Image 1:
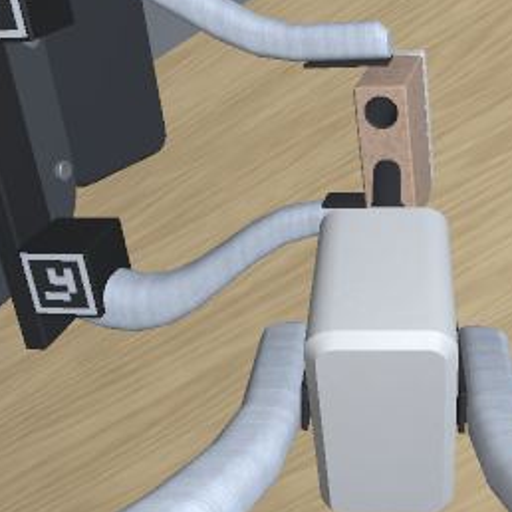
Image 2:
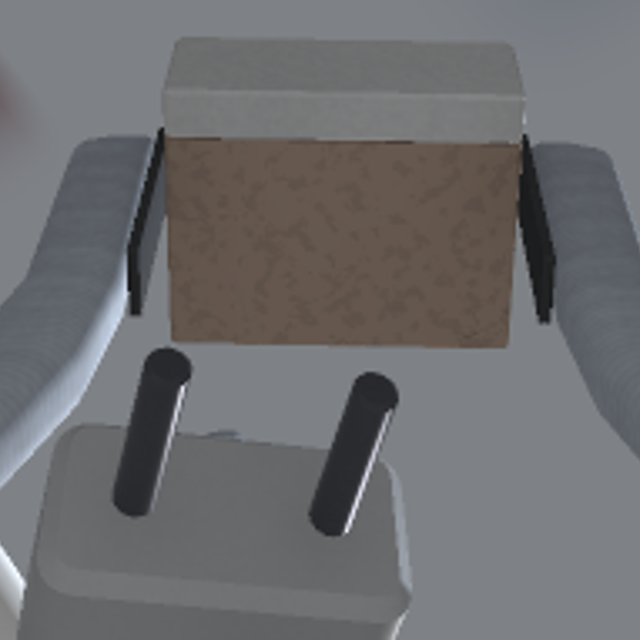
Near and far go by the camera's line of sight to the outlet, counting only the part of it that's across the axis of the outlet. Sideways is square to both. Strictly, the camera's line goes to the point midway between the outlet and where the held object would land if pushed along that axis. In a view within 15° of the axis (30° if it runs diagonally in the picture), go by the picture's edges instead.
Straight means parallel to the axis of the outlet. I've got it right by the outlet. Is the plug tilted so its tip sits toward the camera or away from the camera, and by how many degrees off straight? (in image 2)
Tip toward the camera, 9.0°
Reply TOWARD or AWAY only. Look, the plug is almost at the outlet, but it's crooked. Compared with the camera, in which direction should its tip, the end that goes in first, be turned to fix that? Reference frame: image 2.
AWAY
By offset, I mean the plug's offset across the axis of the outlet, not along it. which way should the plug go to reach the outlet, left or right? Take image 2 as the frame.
right
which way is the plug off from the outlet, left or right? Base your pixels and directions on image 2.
left
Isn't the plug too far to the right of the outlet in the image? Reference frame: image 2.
No
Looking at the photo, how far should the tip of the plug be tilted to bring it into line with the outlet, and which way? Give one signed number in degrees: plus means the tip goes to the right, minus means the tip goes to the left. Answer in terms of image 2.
-12.6°
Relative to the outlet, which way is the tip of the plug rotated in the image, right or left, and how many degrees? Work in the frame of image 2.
Right, 12.6 degrees
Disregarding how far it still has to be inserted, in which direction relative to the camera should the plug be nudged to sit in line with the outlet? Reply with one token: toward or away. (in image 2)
toward
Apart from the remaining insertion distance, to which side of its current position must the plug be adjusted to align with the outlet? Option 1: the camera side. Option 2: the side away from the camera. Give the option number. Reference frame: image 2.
1
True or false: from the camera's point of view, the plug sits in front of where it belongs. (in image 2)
False
